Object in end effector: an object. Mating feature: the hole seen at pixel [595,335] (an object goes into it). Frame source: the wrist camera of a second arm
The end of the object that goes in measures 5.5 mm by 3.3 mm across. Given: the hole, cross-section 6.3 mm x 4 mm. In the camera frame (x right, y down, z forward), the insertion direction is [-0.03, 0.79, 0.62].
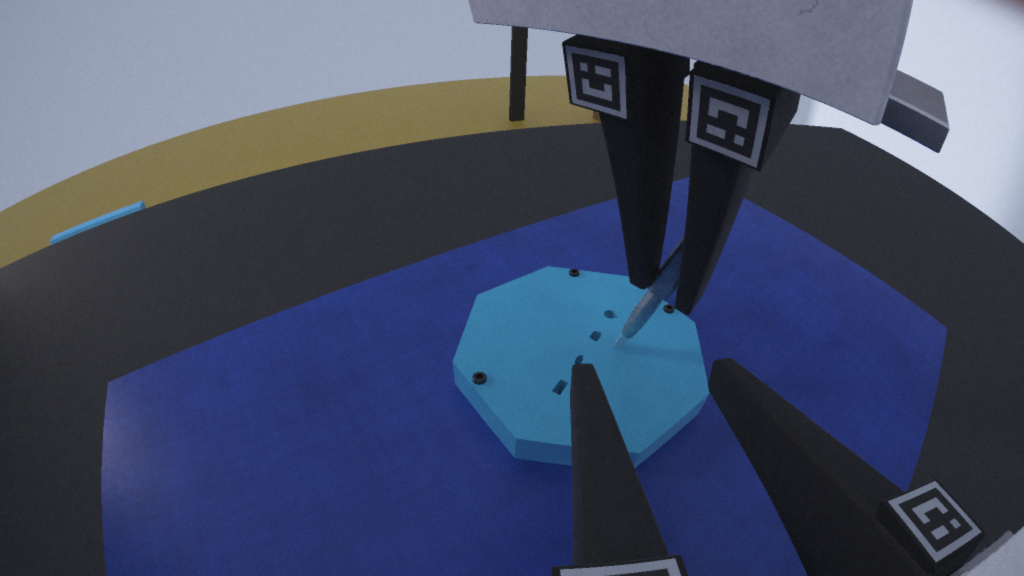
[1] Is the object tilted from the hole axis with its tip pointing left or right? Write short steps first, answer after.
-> Tip at (618, 344)
30 mm back along its center line: (652, 298)
If it were straight, that would be at (633, 287)
The difference has a component of 21.4 px right
At about 2.66 px/mm, that's 21.4 / 2.66 = 8.0 mm
Its top leans asin(8.0 / 30) = 15° that way, so its tip points left
Final answer: left
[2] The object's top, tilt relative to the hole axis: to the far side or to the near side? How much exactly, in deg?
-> 5° to the near side
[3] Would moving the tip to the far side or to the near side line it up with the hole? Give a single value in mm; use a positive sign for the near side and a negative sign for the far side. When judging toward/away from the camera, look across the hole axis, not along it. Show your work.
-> Tip at (618, 344), hole at (595, 335)
Gap along the axis ≈ 1.3 mm
Pushed straight in, it lands at (617, 347)
Its miss has a component of 5.9 px to the near side
Scale that way ≈ 1.62 px/mm
Offset = 5.9 / 1.62 = 3.6 mm
Final answer: -3.6
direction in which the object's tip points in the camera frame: [-0.26, 0.65, 0.71]
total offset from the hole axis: 10.9 mm
